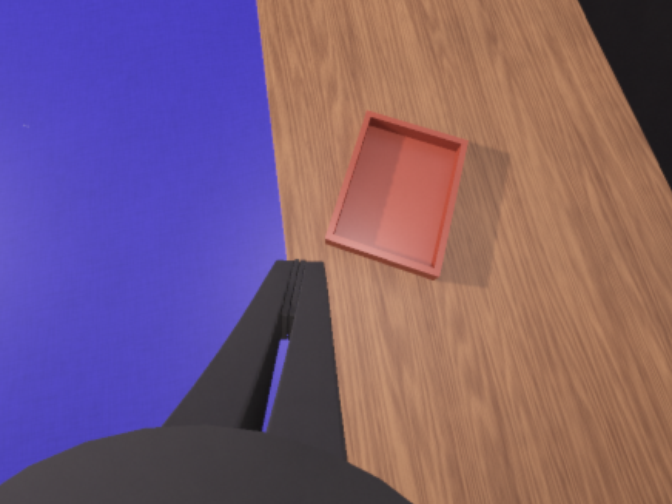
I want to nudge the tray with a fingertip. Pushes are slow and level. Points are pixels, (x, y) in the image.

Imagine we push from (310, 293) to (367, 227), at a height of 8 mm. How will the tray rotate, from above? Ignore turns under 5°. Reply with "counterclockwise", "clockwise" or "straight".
straight
